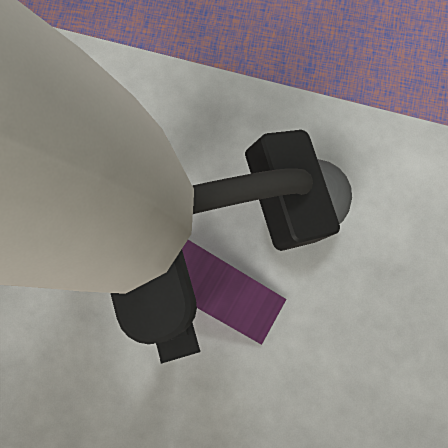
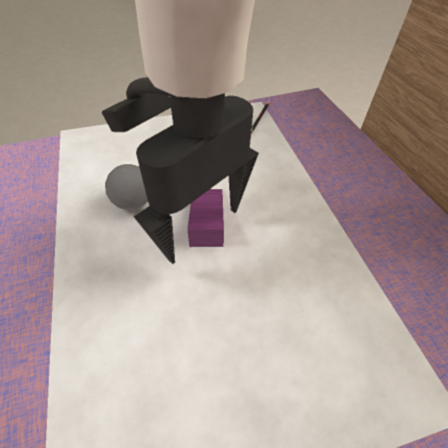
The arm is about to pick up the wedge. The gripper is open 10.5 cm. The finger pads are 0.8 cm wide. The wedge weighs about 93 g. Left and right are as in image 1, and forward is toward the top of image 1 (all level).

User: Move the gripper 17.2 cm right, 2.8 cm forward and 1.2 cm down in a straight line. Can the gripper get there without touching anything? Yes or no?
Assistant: No
